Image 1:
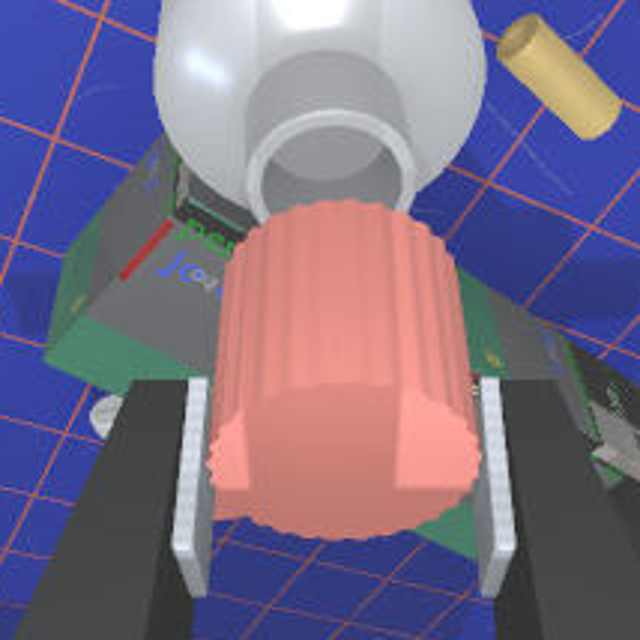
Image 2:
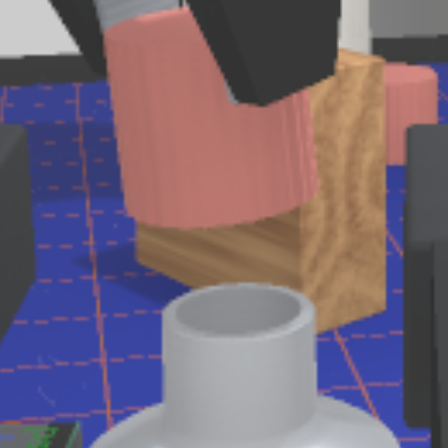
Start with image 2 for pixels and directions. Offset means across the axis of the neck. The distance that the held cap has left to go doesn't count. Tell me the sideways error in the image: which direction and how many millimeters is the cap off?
Left, 2.1 mm

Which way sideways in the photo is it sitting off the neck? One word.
left

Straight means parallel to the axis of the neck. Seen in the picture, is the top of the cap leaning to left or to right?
left

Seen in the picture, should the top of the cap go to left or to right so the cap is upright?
right

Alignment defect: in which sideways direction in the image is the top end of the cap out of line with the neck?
Left

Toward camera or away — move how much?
1.3 mm away from the camera.
